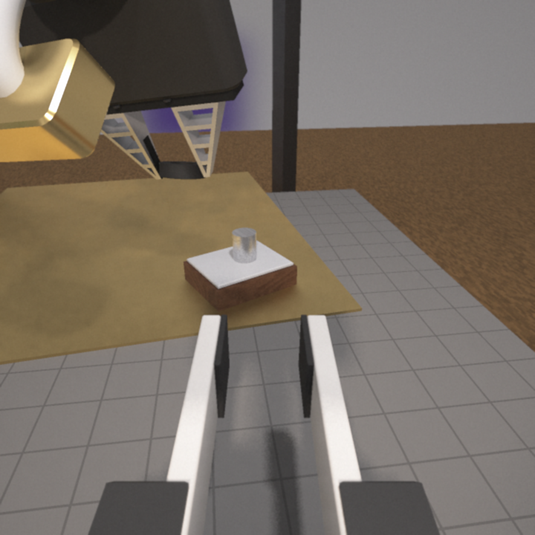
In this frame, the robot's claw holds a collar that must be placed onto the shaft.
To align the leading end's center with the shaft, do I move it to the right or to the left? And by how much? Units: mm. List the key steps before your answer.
Leading end at (183, 176), shaft at (244, 232)
Gap along the axis ≈ 34.2 mm
Pushed straight on, it lands at (187, 224)
Its miss has a component of 56.0 px to the left
Scale that way ≈ 1.46 px/mm
Offset = 56.0 / 1.46 = 38.4 mm
=> 38.4 mm right
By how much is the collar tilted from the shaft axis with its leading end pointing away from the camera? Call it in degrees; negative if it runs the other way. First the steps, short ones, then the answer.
If it were straight, the collar would be seen about 75° from end-on
It's seen about 84° from end-on
Its back end leans 84 - 75 = 9° further from the camera, so its leading end points nearer to the camera
=> -9
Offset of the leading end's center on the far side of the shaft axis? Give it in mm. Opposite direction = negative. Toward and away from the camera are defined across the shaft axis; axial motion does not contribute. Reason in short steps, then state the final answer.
Leading end at (183, 176), shaft at (244, 232)
Gap along the axis ≈ 34.2 mm
Pushed straight on, it lands at (187, 224)
Its miss has a component of 10.3 px further from the camera
Scale that way ≈ 0.54 px/mm
Offset = 10.3 / 0.54 = 19.1 mm
=> +19.1
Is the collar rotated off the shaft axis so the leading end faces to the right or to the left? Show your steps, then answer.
Leading end at (183, 176)
10 mm back along its center line: (182, 161)
If it were straight, that would be at (181, 161)
The difference has a component of 1.2 px to the right
At about 1.55 px/mm, that's 1.2 / 1.55 = 0.8 mm
Its back end leans asin(0.8 / 10) = 5° that way, so its leading end points to the left
=> Left
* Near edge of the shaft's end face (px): (245, 236)
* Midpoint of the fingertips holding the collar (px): (183, 175)
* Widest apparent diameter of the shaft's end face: 24 px
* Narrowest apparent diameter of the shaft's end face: 9 px
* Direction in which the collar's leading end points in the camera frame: [-0.05, 0.95, 0.30]
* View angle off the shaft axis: 67°
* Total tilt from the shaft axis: 10°
